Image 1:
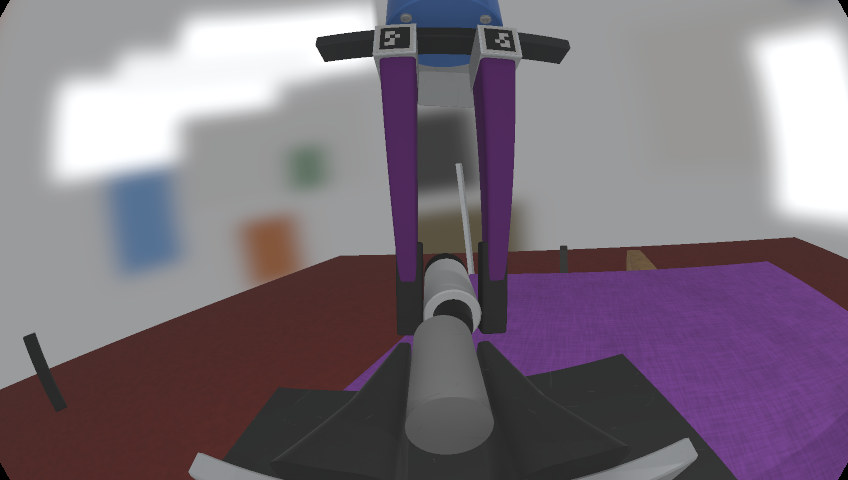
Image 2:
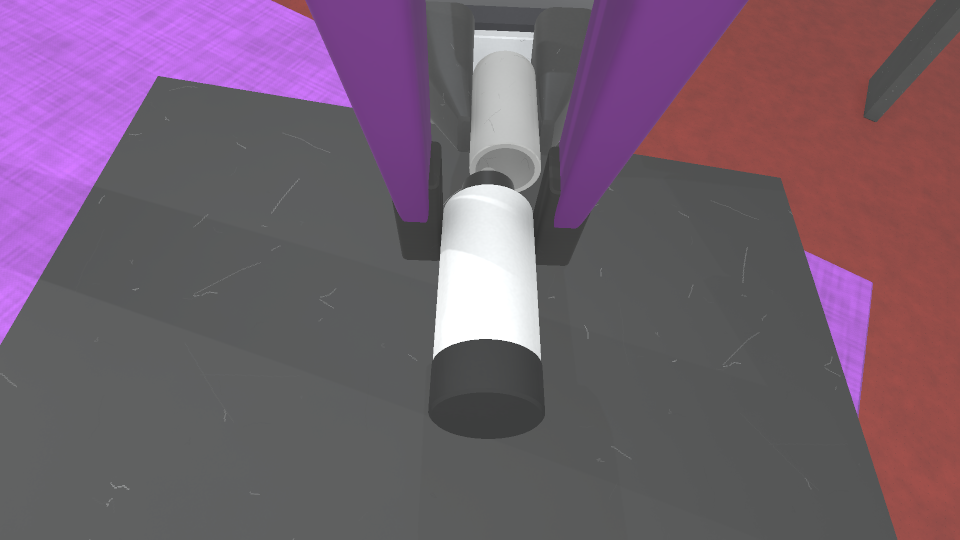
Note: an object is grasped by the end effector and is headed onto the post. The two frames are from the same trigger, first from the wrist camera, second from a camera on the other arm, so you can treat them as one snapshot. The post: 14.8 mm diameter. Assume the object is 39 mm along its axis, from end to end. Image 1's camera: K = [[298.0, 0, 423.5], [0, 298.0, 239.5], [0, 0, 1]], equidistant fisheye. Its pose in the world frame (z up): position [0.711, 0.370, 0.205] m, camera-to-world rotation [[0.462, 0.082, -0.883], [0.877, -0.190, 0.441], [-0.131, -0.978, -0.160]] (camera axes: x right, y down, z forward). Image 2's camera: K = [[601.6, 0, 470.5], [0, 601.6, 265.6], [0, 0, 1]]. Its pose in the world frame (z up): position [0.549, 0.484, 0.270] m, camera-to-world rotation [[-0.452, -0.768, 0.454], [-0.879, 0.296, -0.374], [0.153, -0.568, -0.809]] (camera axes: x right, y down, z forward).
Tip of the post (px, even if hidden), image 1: (455, 337)
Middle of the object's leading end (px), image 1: (442, 340)
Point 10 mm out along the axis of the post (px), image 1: (458, 353)
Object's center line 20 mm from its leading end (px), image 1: (445, 377)
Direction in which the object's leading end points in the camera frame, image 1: [0.02, -0.18, 0.98]
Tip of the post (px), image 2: (488, 173)
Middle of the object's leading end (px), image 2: (505, 170)
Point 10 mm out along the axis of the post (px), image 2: (488, 148)
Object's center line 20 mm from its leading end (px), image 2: (504, 119)
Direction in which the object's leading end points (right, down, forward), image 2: [-0.02, 0.80, -0.59]
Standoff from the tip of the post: 2 mm
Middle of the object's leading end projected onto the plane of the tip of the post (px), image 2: (505, 175)
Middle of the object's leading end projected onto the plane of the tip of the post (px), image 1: (442, 337)
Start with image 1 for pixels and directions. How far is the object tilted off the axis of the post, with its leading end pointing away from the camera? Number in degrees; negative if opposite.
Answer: 2
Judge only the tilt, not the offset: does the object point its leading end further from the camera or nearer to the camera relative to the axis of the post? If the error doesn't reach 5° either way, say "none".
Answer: none
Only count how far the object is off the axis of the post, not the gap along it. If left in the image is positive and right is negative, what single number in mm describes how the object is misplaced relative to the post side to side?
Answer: +4 mm
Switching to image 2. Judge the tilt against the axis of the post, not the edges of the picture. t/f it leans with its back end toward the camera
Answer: true
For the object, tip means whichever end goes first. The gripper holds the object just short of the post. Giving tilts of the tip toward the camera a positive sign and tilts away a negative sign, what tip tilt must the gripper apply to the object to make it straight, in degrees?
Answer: +2°
